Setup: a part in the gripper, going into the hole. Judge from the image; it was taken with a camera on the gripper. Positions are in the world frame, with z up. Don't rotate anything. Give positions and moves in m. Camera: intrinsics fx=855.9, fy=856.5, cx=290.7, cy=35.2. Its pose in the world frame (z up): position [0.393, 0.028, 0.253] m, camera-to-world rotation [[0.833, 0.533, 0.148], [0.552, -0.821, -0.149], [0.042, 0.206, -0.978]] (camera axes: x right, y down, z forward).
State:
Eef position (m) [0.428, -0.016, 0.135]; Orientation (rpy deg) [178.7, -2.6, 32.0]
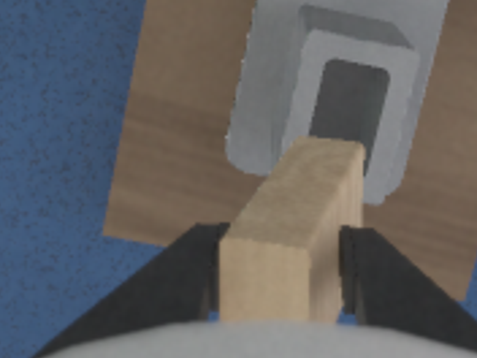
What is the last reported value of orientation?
[178.7, -2.6, 32.0]

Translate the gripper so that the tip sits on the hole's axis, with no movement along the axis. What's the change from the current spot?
[0.002, 0.008, 0.000]
